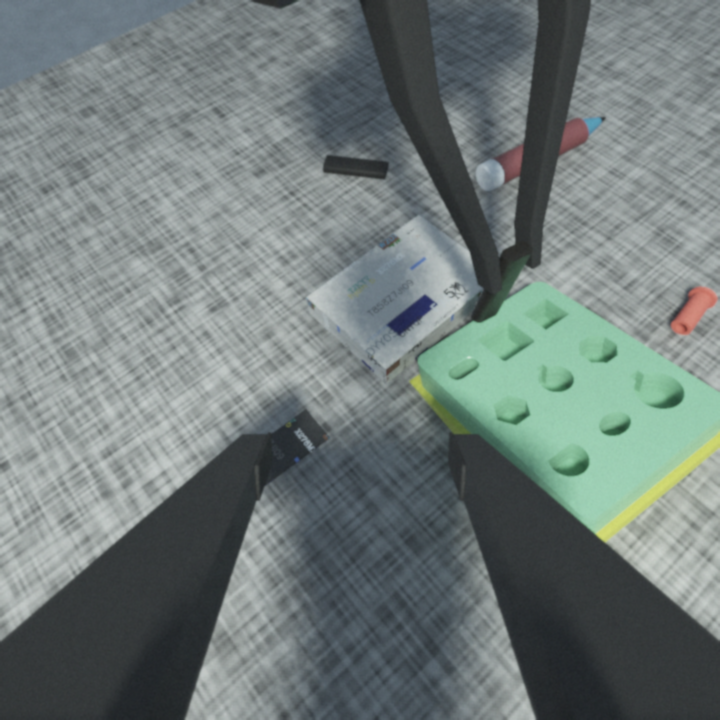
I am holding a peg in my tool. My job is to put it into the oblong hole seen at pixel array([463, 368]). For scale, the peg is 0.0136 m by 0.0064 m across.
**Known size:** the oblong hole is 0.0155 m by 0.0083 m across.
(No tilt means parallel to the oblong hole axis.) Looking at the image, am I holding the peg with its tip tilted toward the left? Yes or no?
Yes

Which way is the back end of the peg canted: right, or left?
It's canted right.

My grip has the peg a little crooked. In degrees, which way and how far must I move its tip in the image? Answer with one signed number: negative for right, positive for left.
-18°

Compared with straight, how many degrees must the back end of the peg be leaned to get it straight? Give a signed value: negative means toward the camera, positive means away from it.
+10°

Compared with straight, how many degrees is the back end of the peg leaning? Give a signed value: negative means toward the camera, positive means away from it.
-10°

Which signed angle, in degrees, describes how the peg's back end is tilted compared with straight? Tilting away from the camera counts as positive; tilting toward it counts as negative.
-10°

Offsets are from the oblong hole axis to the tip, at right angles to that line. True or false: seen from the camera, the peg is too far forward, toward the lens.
False

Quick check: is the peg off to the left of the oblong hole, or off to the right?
It's off to the right.

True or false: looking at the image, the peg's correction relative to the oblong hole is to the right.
False
